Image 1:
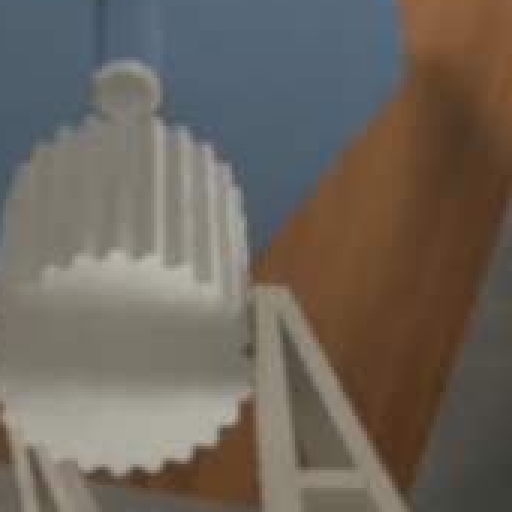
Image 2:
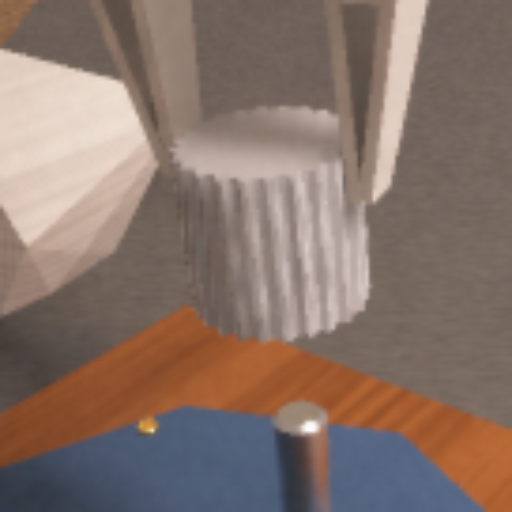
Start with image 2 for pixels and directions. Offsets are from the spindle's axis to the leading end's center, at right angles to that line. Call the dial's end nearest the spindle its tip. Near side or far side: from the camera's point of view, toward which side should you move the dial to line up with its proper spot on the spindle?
Far side

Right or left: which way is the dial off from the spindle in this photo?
It's off to the left.

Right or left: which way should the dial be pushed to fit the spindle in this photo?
It should be pushed to the right.

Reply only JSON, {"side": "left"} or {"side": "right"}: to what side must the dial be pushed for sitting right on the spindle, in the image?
{"side": "right"}

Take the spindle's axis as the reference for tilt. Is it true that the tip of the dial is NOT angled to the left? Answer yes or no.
yes

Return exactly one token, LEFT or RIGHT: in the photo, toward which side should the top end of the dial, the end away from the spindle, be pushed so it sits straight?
RIGHT

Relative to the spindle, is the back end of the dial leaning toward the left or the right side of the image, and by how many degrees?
Toward the left side, 2 degrees
